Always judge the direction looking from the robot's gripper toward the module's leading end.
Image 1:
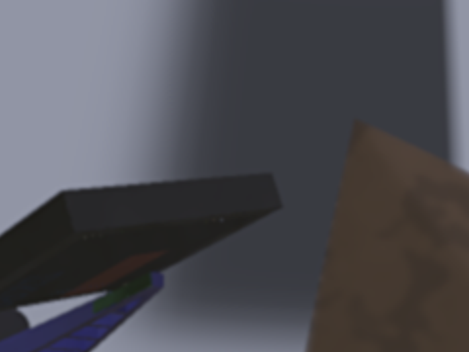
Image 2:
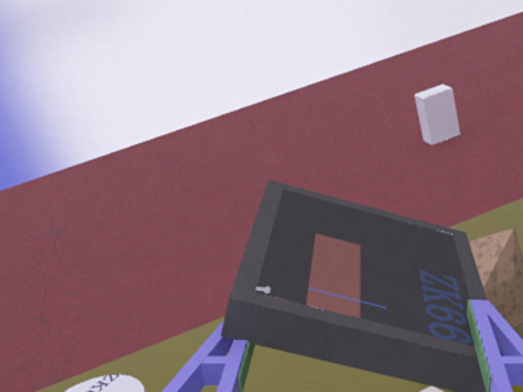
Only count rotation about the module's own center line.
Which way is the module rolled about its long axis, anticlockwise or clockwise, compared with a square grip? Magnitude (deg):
Clockwise, 16°

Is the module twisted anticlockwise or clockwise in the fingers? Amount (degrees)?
Clockwise, 16°
